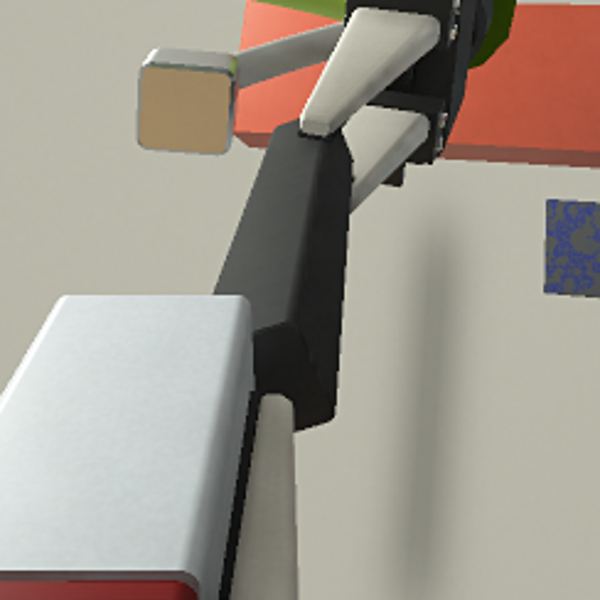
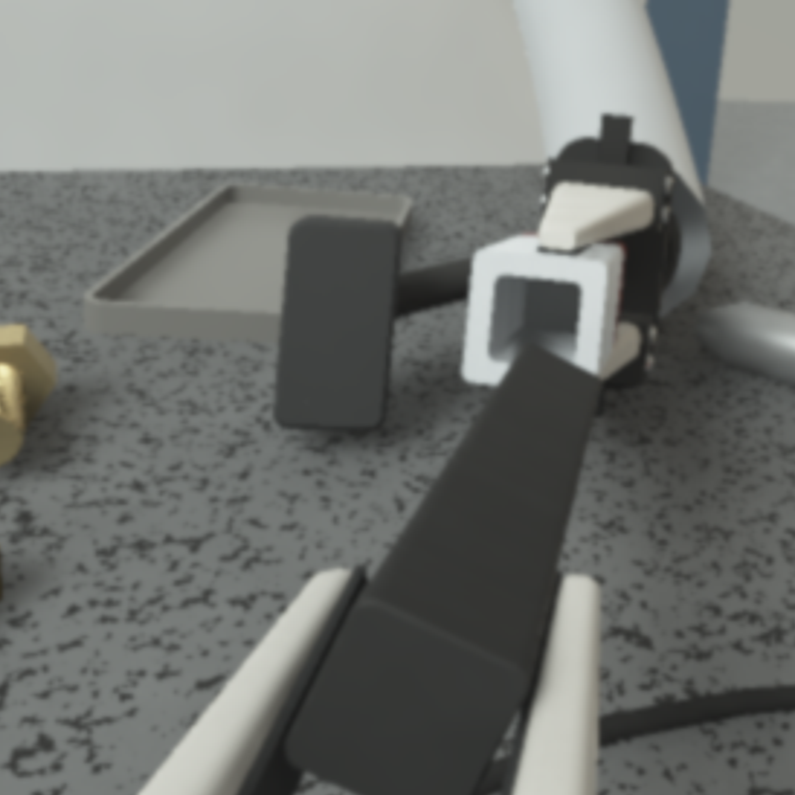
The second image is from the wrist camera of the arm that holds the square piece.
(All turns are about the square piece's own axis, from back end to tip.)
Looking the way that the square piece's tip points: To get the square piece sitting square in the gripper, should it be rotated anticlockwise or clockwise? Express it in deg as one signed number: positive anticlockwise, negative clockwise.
26
